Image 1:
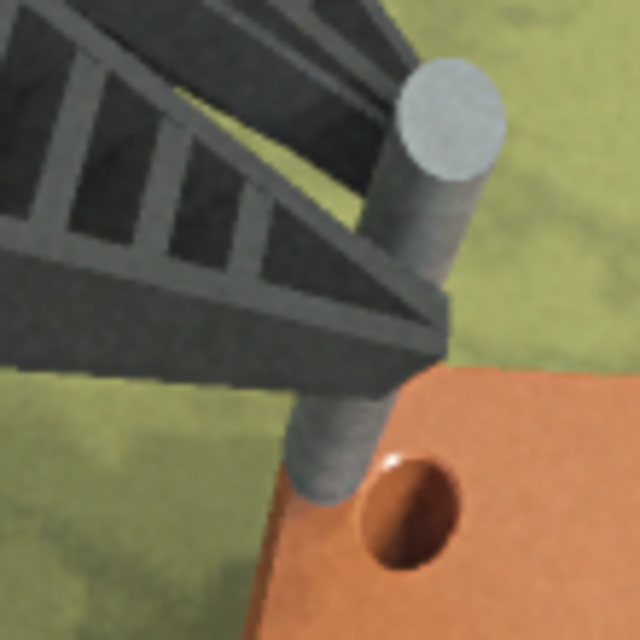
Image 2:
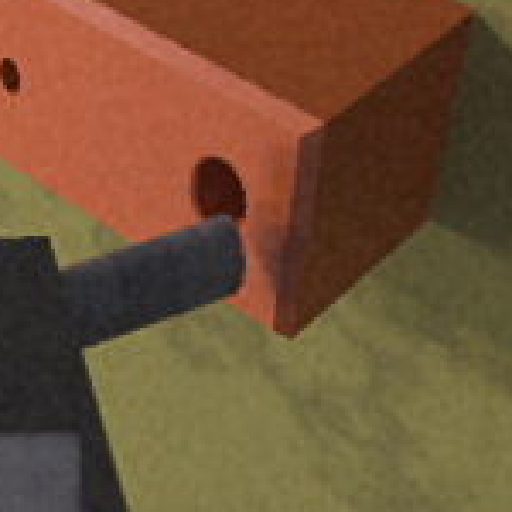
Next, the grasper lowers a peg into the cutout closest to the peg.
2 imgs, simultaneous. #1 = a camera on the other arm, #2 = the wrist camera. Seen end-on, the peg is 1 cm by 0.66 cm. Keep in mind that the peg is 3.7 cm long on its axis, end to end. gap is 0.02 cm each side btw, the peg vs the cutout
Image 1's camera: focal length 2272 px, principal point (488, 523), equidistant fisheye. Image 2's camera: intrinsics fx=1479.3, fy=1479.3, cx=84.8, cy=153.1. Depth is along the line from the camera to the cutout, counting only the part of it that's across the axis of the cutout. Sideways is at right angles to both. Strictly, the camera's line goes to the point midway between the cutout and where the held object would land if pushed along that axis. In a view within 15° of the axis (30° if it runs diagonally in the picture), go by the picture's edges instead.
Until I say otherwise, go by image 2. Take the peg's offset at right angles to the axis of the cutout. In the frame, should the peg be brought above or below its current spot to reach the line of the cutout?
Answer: Above
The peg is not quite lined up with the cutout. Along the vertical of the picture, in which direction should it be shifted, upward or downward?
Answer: Upward
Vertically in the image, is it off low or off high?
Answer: Low
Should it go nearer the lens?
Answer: No
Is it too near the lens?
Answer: Yes
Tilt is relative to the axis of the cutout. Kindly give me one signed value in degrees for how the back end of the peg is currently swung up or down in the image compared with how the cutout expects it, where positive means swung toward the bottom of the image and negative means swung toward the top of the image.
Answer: -17°
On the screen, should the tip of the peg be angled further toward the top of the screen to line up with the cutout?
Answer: Yes
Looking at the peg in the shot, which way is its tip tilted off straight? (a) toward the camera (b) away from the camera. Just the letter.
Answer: a
